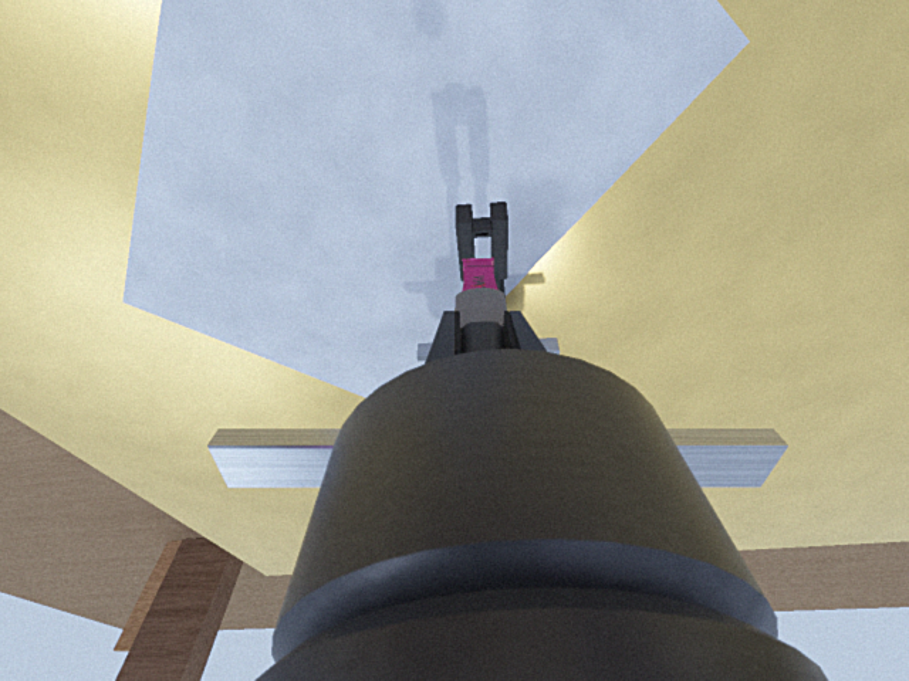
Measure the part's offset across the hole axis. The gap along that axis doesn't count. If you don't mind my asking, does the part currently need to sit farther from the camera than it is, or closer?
closer

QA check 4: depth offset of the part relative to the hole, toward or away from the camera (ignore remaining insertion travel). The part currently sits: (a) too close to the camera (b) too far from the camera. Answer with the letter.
b

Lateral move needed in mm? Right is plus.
2.5 mm

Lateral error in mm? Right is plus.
-2.5 mm
